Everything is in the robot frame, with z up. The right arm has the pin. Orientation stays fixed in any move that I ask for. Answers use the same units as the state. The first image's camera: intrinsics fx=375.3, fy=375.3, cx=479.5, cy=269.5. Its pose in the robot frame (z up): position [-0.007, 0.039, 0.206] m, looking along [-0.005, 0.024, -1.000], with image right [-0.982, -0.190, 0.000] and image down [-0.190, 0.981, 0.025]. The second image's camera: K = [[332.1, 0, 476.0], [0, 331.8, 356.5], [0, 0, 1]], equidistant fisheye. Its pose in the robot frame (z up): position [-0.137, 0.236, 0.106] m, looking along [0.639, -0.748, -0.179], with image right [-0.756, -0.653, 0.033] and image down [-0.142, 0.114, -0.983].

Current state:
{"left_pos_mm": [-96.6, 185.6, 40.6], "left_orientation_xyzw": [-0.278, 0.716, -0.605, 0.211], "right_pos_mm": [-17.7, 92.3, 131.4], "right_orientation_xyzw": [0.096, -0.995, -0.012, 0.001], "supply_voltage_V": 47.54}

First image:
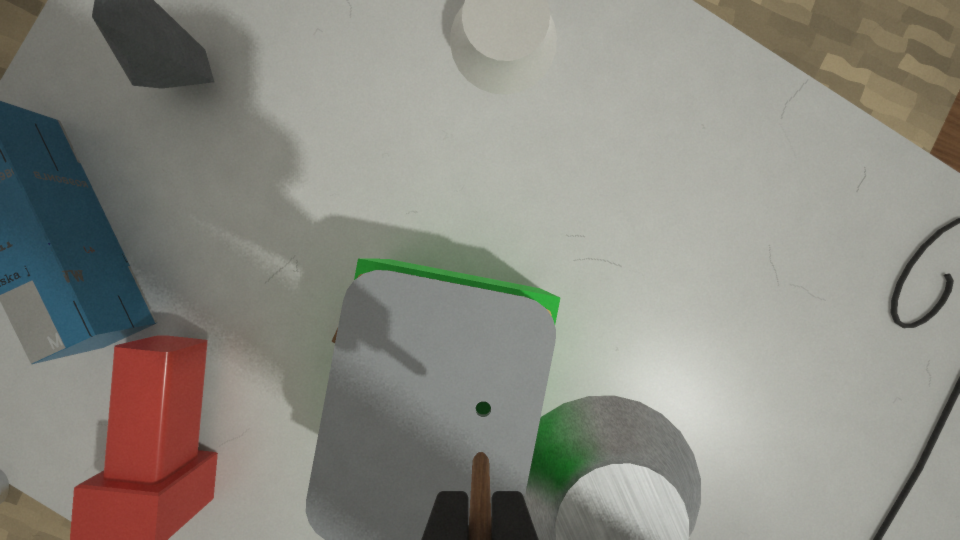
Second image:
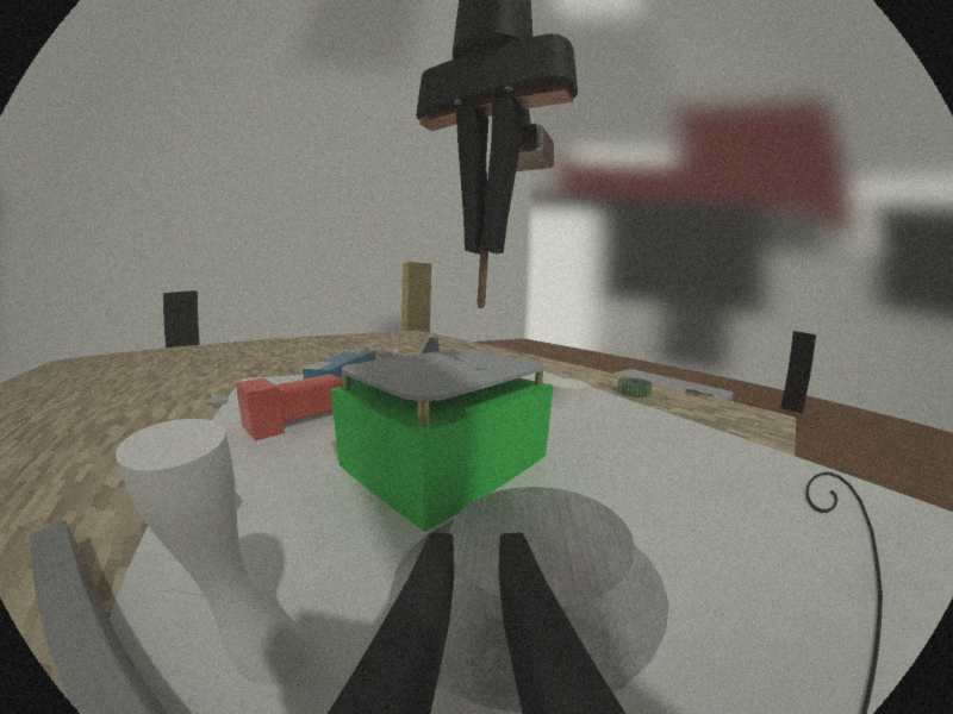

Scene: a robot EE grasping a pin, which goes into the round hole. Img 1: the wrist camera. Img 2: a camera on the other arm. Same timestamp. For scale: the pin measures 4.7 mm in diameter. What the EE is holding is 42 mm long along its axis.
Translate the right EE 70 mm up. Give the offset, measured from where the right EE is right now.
[0.0, 0.0, 70.0]
